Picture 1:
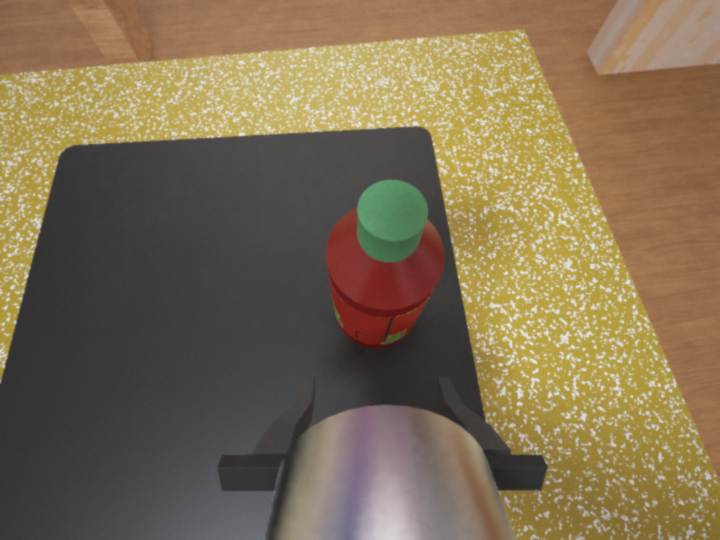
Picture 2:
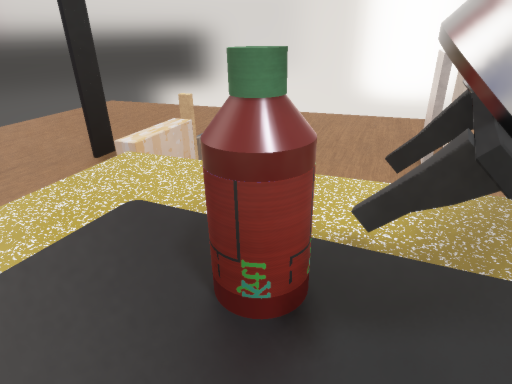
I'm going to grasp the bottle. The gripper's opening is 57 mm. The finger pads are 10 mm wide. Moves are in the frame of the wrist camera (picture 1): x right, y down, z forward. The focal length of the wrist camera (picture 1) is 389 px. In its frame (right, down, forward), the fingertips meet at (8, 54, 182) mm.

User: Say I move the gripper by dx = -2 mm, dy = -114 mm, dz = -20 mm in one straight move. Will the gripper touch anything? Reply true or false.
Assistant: false
